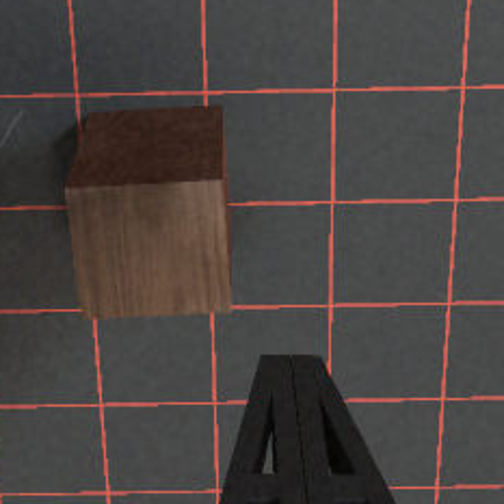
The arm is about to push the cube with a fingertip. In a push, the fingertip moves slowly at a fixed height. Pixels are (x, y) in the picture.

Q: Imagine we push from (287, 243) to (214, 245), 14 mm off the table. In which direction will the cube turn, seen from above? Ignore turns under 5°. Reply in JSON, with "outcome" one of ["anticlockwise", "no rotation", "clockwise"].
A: {"outcome": "clockwise"}
